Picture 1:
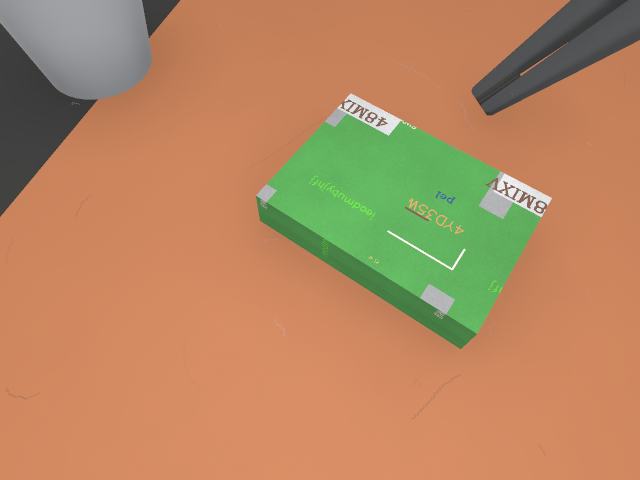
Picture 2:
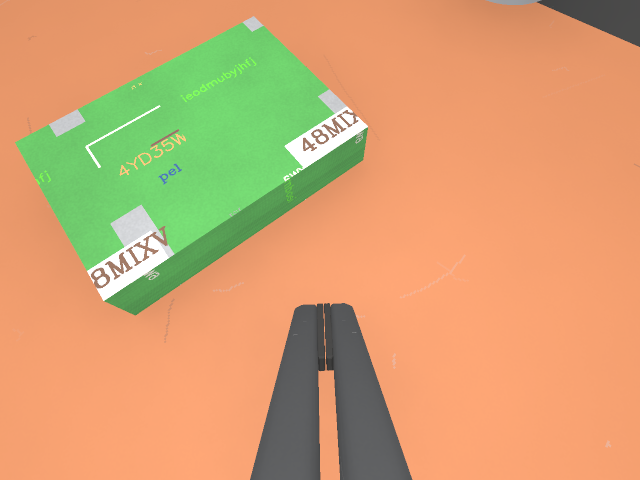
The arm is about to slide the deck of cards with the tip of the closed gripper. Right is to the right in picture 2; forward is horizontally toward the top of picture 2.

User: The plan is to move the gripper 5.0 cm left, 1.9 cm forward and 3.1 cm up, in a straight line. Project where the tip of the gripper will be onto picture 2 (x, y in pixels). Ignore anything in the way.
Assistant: [110, 201]

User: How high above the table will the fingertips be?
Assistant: 4.3 cm

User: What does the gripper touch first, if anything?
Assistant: Nothing

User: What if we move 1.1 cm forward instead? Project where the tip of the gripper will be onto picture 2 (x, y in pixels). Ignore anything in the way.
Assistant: [323, 273]

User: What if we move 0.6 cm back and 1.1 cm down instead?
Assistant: [324, 336]
